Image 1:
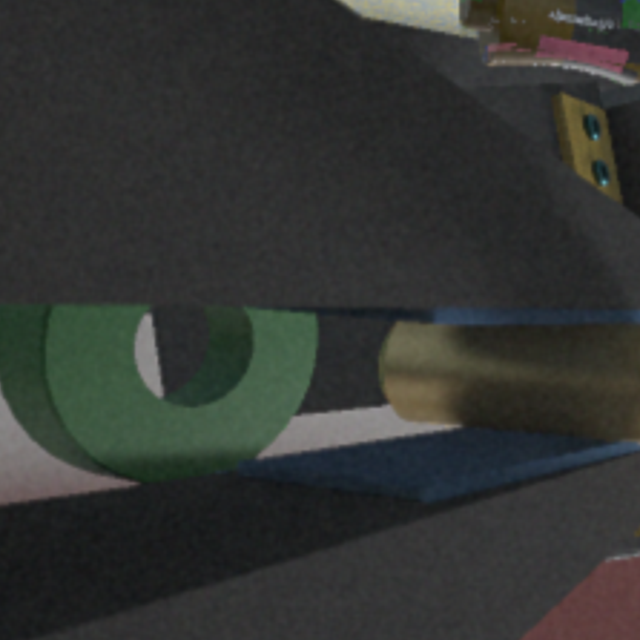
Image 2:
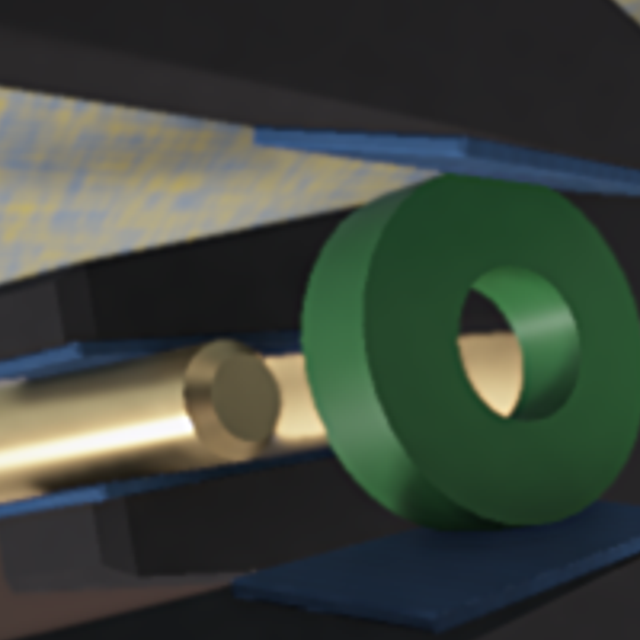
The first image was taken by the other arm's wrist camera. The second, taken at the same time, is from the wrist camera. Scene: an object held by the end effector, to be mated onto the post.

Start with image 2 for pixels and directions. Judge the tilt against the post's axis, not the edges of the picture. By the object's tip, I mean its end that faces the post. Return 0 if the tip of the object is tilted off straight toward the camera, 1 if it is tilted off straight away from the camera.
1

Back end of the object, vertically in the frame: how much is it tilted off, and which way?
2°, up

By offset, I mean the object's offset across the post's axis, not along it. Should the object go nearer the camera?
No
